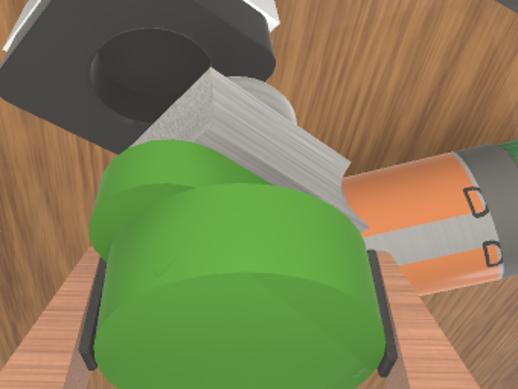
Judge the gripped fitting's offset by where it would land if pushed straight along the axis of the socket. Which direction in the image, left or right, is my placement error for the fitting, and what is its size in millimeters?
Right, 20.6 mm
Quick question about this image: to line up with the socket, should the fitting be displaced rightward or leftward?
It should be displaced leftward.
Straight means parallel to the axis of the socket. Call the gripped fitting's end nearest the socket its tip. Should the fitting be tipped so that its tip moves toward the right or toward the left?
Its tip should move toward the left.
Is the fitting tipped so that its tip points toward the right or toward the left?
Its tip points toward the right.
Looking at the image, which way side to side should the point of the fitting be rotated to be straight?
Left
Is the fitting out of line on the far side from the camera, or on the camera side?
On the far side from the camera, 4.0 mm.
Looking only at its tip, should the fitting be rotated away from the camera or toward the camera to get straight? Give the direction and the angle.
Toward the camera, 2.8°
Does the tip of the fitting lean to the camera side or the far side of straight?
It leans to the far side, by 2.8°.
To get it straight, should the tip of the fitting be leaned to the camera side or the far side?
Lean it 2.8° to the camera side.
